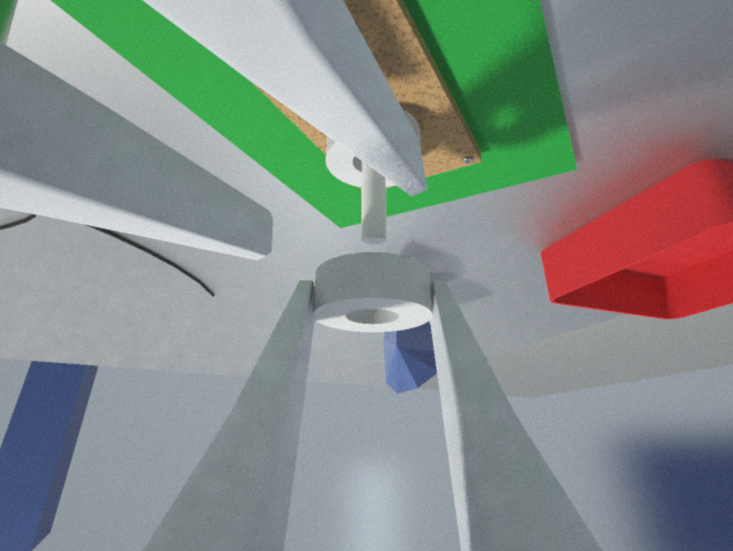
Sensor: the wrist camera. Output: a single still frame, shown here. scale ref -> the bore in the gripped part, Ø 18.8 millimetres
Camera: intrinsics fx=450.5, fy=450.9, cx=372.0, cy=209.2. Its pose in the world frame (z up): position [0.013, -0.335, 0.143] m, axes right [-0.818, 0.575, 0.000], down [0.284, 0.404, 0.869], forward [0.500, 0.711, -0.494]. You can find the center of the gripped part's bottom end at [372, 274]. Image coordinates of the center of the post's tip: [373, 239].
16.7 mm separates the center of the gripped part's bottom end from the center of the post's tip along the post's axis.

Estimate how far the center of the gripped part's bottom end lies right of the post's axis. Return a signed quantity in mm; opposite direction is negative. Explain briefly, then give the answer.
Leading end at [372, 274], post at [373, 239]
Gap along the axis ≈ 16.7 mm
Pushed straight on, it lands at [372, 234]
Its miss has a component of 1.5 px left
Scale that way ≈ 2.56 px/mm
Offset = 1.5 / 2.56 = 0.6 mm
So: -0.6
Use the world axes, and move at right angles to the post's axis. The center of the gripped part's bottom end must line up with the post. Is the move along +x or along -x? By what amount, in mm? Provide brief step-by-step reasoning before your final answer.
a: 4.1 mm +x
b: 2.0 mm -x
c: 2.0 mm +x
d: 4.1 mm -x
Move right ≈ 0.6 mm, along [-0.82, 0.57, 0.00]
Move farther from the camera ≈ 4.4 mm, along [0.57, 0.82, 0.00]
x: 0.6 × -0.82 + 4.4 × 0.57 = 2.0 mm
So: c
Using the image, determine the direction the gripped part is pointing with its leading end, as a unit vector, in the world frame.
[0.00, 0.00, -1.00]
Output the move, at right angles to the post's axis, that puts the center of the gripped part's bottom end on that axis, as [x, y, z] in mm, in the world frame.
[2.0, 3.9, 0.0]
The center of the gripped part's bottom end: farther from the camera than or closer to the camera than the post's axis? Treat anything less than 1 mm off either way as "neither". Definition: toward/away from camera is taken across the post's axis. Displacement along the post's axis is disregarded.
Closer
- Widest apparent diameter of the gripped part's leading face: 114 px
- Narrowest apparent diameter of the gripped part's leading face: 42 px
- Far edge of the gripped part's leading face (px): [372, 293]
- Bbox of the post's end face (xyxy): [361, 233, 386, 244]
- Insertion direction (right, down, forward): [0.00, -0.87, 0.49]
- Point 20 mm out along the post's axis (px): [374, 287]
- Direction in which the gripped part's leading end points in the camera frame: [0.00, -0.87, 0.49]
